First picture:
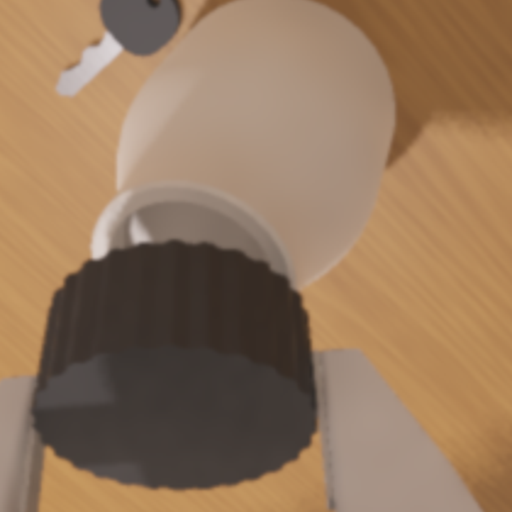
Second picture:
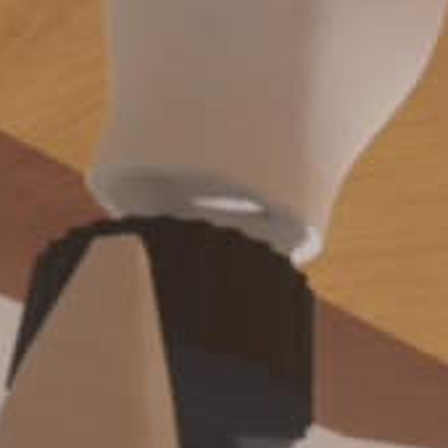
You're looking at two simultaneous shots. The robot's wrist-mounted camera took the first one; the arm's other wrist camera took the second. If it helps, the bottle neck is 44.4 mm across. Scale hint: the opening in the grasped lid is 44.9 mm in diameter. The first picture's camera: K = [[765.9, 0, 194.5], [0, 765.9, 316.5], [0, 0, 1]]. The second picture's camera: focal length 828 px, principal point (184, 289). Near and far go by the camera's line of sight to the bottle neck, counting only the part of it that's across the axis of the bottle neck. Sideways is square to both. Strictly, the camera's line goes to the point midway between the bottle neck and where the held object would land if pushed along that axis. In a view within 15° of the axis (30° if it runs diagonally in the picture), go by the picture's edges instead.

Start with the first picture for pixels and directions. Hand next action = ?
Swing the grasped lid's back end 19 degrees left and 6 degrees to the near side, pivoting on its leading end. Shift the grasped lid 2.6 mm left and 1.1 mm to the far side. Then push it straight on.
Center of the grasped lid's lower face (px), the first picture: (178, 329)
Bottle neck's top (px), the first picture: (189, 278)
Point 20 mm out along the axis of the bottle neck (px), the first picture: (157, 339)
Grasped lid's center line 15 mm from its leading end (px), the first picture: (176, 396)
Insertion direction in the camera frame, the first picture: [0.30, -0.61, 0.73]
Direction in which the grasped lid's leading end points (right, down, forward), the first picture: [0.02, -0.79, 0.61]
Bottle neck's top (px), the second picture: (200, 221)
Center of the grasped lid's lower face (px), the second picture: (172, 299)
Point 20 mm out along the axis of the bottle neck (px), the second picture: (168, 324)
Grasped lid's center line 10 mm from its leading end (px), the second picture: (166, 350)
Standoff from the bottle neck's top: 16.1 mm
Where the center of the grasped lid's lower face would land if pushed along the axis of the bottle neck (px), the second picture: (198, 215)
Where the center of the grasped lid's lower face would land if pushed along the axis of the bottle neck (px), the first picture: (203, 280)
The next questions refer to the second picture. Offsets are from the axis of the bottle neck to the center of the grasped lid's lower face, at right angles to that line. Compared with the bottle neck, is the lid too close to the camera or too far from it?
Too close
